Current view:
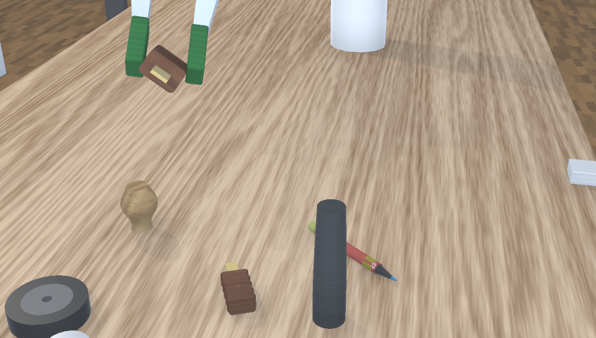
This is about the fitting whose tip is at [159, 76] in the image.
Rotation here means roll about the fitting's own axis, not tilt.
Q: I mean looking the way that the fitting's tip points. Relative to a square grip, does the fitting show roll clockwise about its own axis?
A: no

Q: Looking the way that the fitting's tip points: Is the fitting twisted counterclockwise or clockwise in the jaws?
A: counterclockwise

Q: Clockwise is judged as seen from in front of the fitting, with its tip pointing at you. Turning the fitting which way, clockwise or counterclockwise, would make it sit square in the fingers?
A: counterclockwise

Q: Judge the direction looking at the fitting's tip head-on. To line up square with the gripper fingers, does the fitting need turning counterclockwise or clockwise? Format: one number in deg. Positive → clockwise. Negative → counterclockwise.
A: -28
